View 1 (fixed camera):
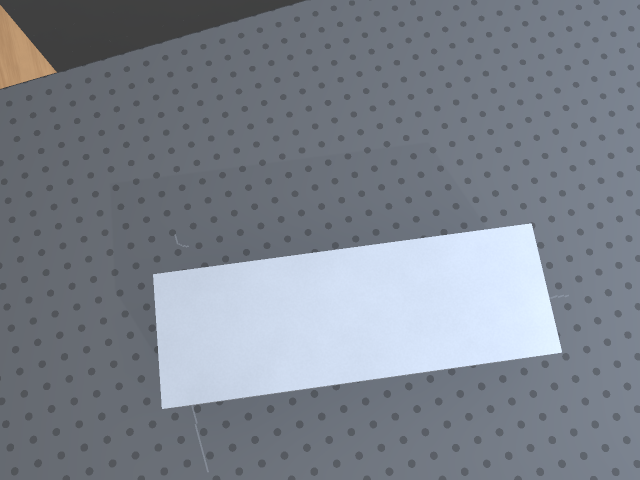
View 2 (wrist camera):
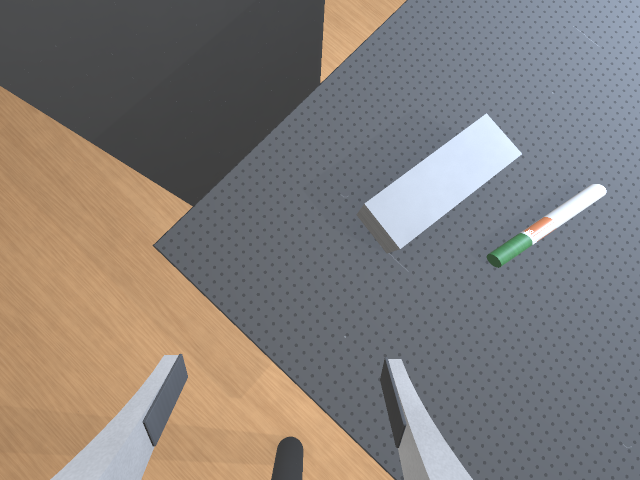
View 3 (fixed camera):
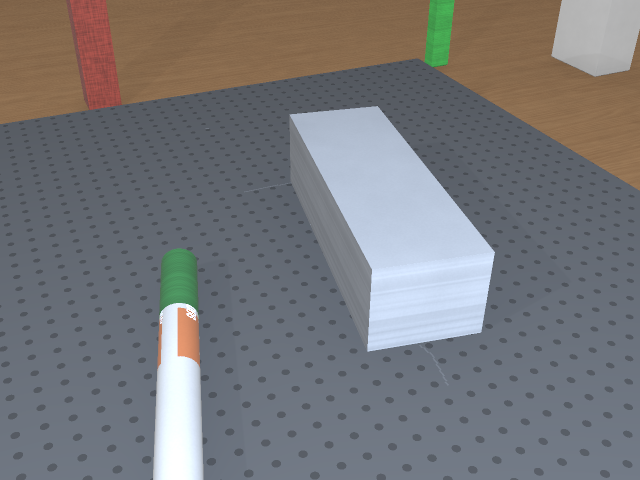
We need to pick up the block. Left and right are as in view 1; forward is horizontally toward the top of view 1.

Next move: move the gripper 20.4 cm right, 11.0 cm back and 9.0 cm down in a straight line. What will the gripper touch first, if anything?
Nothing
